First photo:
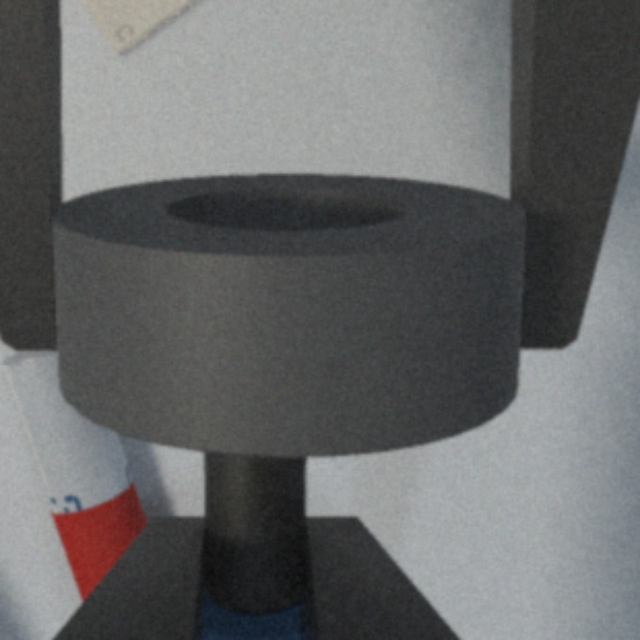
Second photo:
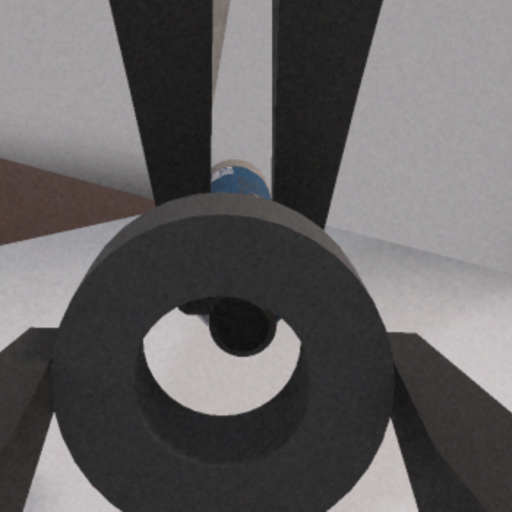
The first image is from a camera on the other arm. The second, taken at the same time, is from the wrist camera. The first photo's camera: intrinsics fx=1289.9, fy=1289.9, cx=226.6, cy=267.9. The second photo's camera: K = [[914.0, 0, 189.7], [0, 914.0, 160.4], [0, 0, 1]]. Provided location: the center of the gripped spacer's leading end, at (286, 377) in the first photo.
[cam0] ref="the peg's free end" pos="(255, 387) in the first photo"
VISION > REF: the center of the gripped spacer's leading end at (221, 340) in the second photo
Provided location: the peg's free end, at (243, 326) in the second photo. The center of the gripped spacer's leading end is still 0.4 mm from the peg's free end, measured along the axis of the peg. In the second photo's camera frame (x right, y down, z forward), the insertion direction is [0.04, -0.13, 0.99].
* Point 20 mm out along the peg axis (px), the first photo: (254, 154)
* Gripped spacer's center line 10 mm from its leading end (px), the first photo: (287, 264)
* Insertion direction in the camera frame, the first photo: [0.01, 0.98, 0.22]
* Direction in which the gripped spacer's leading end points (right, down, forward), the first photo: [0.01, 0.98, 0.22]
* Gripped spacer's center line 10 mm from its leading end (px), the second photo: (221, 368)
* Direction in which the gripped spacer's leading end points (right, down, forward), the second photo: [0.04, -0.13, 0.99]
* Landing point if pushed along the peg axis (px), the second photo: (221, 339)
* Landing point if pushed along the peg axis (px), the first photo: (286, 381)

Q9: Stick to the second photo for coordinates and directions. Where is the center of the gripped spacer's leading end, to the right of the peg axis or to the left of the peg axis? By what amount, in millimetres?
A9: Left, 2.8 mm

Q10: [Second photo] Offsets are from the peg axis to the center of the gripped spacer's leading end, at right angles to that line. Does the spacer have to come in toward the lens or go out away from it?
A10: in

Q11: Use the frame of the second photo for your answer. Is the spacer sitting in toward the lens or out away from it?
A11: out

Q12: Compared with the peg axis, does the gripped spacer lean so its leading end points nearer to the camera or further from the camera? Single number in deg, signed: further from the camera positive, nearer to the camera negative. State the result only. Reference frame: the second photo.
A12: 0

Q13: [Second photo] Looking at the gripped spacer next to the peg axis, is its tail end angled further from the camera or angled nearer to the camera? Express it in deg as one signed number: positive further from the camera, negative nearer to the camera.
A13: 0

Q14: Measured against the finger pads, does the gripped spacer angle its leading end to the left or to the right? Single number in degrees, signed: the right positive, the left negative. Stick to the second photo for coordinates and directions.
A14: 0
